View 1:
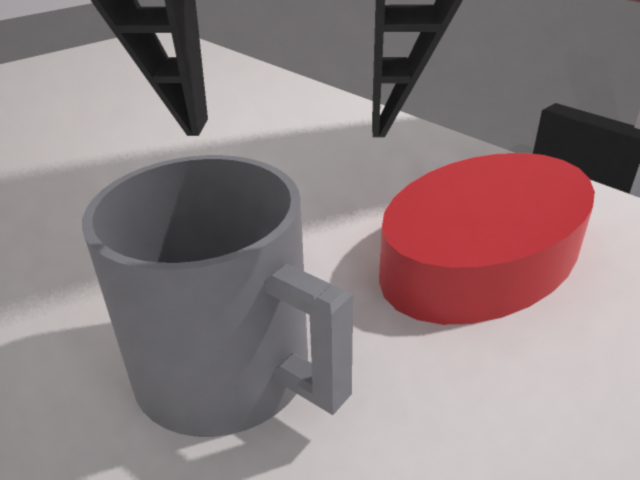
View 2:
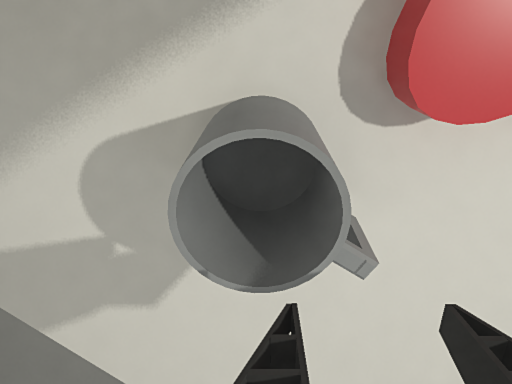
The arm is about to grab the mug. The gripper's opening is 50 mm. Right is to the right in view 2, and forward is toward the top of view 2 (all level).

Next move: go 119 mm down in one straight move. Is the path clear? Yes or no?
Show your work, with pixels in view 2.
Path of the gripper's tip: (368, 317) to (319, 186)
Height above the table: 121 mm to 2 mm
After 95 mm, a finger hits the mug at (225, 280).
Answer: No
